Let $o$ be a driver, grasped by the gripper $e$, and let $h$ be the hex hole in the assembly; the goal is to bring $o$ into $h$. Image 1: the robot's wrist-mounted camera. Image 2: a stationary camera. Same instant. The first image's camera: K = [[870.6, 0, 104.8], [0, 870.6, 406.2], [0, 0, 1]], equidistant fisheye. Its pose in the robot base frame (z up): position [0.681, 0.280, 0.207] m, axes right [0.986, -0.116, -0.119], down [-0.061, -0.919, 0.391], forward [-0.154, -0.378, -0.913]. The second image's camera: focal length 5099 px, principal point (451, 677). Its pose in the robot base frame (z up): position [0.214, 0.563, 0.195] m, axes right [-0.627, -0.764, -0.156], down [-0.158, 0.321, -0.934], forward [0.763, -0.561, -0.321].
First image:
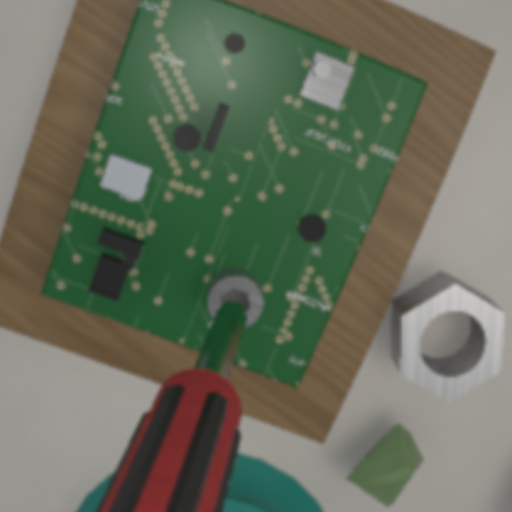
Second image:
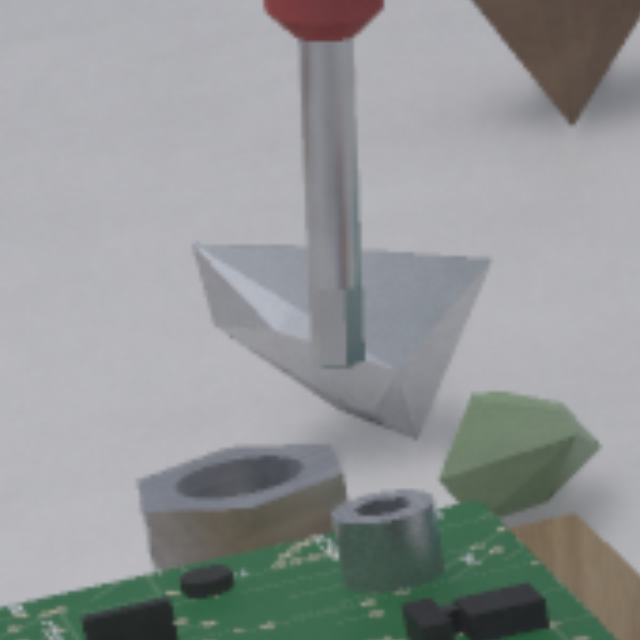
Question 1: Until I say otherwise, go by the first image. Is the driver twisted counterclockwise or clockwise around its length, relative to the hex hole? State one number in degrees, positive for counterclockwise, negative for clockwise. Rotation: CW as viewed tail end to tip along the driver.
6

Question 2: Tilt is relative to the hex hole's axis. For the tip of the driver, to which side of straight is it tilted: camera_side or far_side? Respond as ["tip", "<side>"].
["tip", "camera_side"]

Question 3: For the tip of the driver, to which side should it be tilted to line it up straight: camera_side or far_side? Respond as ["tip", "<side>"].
["tip", "far_side"]

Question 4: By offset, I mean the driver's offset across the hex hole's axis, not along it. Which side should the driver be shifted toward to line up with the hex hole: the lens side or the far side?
the far side

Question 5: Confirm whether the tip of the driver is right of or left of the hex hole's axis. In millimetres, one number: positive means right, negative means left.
-0.8

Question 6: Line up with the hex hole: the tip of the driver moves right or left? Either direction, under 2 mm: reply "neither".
neither

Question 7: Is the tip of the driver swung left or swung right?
It's swung right.

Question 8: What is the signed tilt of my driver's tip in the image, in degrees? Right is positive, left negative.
8°
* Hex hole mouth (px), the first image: (235, 302)
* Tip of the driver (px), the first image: (232, 313)
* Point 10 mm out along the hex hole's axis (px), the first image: (236, 316)
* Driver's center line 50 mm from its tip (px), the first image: (190, 430)
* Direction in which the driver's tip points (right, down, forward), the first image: [0.25, -0.44, 0.86]
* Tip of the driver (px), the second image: (338, 362)
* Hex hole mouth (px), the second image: (382, 506)
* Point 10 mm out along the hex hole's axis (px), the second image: (368, 426)
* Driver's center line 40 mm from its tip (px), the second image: (325, 29)
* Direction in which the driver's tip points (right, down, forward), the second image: [0.03, 0.92, 0.40]
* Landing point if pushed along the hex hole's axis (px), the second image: (364, 516)
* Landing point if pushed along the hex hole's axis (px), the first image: (230, 288)

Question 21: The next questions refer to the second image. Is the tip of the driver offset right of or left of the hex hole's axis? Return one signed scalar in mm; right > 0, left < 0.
-2.3

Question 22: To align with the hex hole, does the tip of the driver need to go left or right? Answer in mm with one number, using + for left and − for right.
-2.3
